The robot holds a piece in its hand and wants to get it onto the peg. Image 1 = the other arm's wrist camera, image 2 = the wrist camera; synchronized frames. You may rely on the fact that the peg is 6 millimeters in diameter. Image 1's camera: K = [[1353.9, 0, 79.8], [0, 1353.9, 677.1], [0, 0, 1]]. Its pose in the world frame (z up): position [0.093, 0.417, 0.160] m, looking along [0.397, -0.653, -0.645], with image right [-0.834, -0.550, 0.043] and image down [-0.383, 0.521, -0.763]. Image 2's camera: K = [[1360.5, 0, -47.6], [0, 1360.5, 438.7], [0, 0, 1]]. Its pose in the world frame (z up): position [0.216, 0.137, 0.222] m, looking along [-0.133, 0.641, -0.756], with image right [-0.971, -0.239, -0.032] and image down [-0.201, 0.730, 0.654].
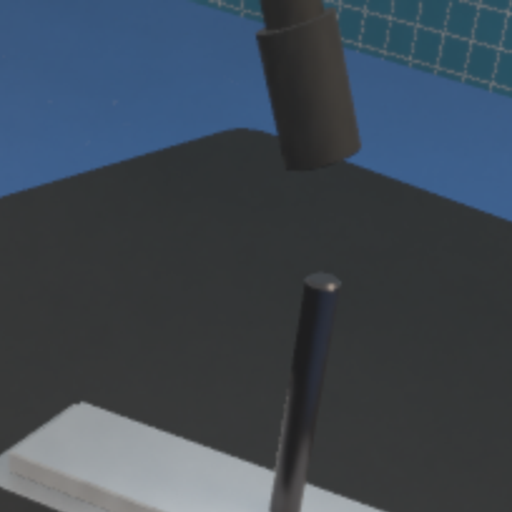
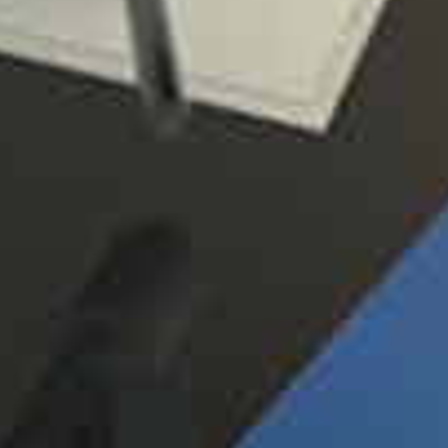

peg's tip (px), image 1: [323, 278]
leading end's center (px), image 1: [323, 158]
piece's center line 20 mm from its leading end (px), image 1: [295, 21]
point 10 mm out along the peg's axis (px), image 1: [333, 220]
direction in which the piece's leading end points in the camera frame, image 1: [0.29, 0.82, 0.49]
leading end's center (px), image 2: [159, 266]
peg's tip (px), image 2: [167, 124]
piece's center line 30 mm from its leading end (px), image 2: [73, 410]
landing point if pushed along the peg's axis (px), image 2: [145, 172]
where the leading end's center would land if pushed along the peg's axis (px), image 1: [302, 291]
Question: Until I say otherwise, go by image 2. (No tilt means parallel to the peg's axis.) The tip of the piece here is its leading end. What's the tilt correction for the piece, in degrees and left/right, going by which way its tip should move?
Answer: 20° left
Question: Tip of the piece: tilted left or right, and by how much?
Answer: Right by 20°
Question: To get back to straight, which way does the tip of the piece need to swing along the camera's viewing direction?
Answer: Toward the camera
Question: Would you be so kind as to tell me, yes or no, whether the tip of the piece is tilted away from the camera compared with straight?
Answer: Yes
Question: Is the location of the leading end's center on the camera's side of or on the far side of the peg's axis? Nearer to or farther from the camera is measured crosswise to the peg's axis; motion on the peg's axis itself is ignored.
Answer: far side
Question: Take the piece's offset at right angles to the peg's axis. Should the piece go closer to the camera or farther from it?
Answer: Closer
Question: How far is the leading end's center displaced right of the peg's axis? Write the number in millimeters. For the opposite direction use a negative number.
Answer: -4
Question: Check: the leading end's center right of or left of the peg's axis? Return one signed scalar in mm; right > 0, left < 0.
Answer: -4
